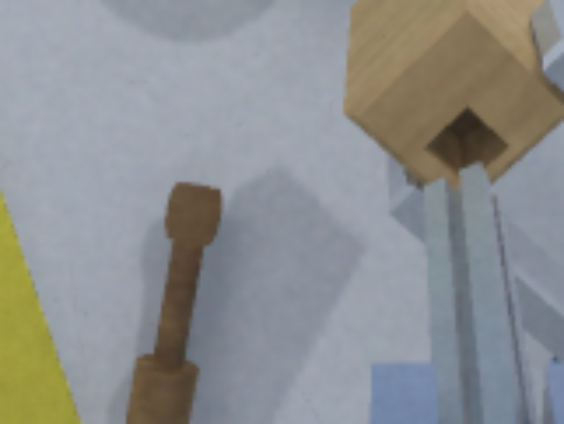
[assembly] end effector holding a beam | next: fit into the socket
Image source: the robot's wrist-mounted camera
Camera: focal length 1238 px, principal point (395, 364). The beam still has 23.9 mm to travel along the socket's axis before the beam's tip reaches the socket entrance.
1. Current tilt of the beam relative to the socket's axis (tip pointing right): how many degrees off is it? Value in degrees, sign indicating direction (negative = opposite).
0.3

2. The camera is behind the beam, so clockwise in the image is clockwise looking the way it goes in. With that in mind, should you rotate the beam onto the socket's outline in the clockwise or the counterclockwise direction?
Rotate it in the counterclockwise direction.

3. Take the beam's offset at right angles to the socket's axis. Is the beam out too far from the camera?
No

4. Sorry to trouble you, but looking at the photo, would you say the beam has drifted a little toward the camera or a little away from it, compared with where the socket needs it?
toward

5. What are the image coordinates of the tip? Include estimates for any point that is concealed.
(464, 199)

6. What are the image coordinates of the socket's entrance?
(466, 147)

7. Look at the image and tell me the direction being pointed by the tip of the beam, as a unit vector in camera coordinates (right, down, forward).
[0.00, -0.56, 0.83]

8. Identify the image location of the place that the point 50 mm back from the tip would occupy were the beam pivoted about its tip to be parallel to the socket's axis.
(484, 375)

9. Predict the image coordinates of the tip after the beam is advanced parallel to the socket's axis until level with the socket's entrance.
(457, 138)
